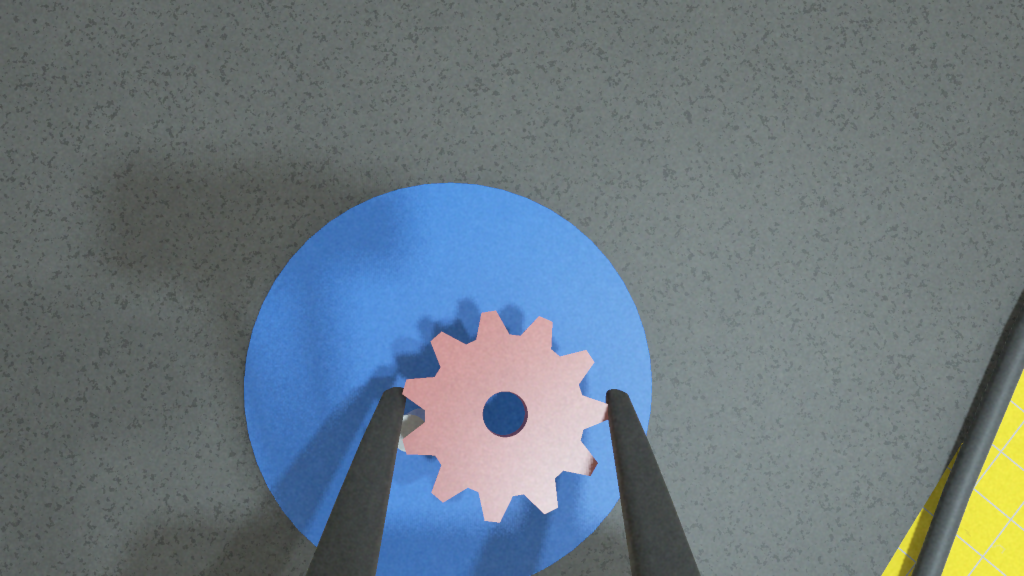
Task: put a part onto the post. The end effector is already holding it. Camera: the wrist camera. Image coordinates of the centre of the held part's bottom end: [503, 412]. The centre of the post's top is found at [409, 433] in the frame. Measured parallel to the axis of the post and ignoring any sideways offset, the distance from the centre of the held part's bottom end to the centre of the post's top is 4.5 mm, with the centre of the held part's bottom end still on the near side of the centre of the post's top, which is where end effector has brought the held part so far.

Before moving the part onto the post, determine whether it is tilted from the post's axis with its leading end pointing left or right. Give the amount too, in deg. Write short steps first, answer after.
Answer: Leading end at [503, 412]
10 mm back along its center line: [505, 414]
If it were straight, that would be at [503, 416]
The difference has a component of 2.3 px right
At about 4.15 px/mm, that's 2.3 / 4.15 = 0.6 mm
Its back end leans asin(0.6 / 10) = 3° that way, so its leading end points left
Final answer: left, 3°

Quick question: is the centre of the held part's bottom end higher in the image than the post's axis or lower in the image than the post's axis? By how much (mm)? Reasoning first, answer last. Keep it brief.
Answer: Leading end at [503, 412], post at [409, 433]
Gap along the axis ≈ 4.5 mm
Pushed straight on, it lands at [503, 411]
Its miss has a component of 21.6 px toward the top of the picture
Scale that way ≈ 3.89 px/mm
Offset = 21.6 / 3.89 = 5.6 mm
Final answer: higher, 5.6 mm

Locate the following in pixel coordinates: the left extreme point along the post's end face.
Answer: [391, 433]

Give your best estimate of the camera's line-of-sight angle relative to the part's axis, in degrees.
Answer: 4°

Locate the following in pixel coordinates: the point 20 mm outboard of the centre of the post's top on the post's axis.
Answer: [398, 442]

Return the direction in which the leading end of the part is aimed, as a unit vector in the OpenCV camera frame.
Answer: [-0.06, 0.14, 0.99]

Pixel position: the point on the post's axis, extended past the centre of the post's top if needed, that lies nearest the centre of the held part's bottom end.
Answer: [407, 435]

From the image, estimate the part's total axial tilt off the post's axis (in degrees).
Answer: 4°
